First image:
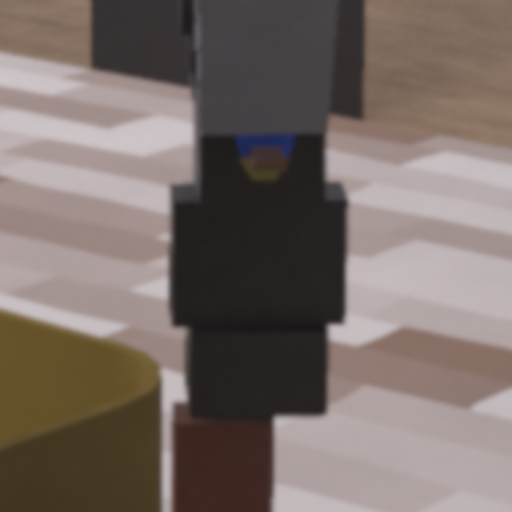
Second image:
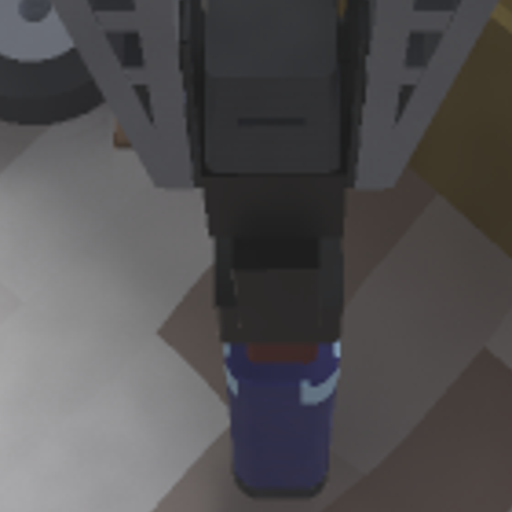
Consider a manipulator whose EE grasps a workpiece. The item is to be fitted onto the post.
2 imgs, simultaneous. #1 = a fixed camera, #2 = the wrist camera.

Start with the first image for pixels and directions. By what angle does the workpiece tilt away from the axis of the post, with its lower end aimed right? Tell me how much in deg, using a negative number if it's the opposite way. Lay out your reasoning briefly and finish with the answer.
Lower end at (255, 400)
30 mm back along its center line: (258, 196)
If it were straight, that would be at (257, 195)
The difference has a component of 1.3 px right
At about 7.23 px/mm, that's 1.3 / 7.23 = 0.2 mm
Its top leans asin(0.2 / 30) = 0° that way
So: 0

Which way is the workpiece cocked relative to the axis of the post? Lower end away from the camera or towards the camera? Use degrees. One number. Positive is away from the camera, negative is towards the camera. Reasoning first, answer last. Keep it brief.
Lower end at (255, 400)
30 mm back along its center line: (258, 196)
If it were straight, that would be at (257, 195)
The difference has a component of 0.9 px towards the camera
At about 1.92 px/mm, that's 0.9 / 1.92 = 0.5 mm
Its top leans asin(0.5 / 30) = 1° that way, so its lower end points away from the camera
So: +1

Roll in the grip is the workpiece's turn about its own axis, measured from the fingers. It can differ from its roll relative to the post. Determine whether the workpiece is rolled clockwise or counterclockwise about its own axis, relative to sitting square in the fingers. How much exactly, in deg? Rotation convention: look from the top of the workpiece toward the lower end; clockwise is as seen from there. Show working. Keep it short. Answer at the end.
Across its lower end, its midline runs from (186, 401) to (322, 398)
Square in the fingers, that would run from (186, 401) to (322, 398)
So it's rolled about 0°
So: 0°
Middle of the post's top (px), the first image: (222, 411)
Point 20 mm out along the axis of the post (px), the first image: (223, 275)
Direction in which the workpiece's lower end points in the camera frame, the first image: [-0.02, 0.97, 0.26]
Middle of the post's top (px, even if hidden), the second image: (283, 239)
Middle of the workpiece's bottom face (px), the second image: (279, 268)
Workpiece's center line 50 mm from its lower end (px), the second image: (273, 73)
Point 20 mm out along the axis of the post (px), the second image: (284, 170)
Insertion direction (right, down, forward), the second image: [0.00, 0.47, 0.88]
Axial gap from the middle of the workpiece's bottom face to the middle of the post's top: 1.7 mm
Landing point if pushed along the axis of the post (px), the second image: (279, 273)
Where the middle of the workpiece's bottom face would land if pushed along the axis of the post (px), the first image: (255, 411)

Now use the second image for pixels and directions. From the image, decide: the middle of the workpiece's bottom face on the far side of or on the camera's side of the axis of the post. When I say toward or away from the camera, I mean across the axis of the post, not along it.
Camera's side
